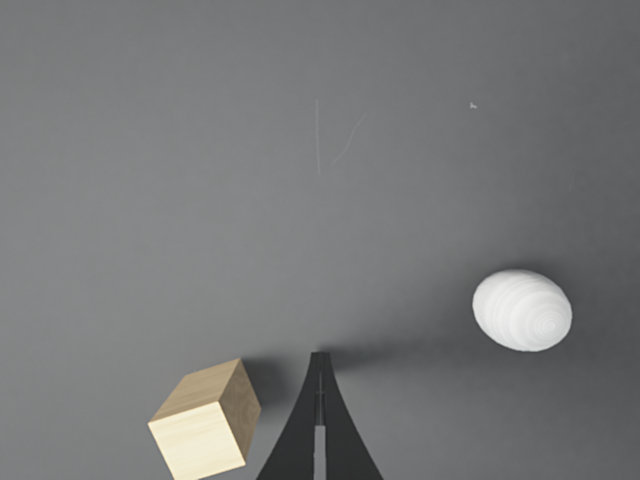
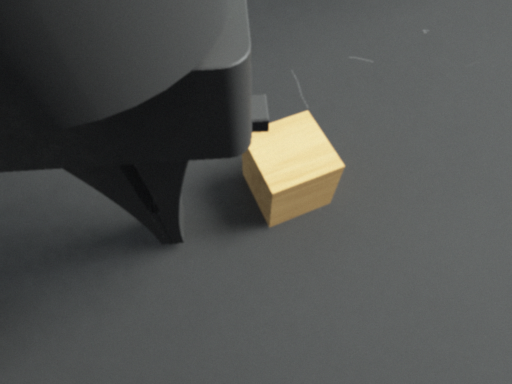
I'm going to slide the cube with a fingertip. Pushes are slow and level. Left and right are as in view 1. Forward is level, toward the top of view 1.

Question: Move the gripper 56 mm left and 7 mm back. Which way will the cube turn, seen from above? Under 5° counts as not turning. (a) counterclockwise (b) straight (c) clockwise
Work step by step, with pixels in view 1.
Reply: The push goes from (320, 365) to (224, 375).
In view 1, it goes mostly left.
The center of mass is at (211, 415). Projected to the push's height, it's at (221, 397).
The push's line passes above the center of mass.
Pushing left, above the center of mass, turns it counterclockwise.
Answer: a

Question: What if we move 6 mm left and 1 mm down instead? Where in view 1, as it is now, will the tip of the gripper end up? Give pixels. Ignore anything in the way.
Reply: (309, 364)

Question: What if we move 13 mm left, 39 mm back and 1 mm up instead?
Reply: (298, 426)
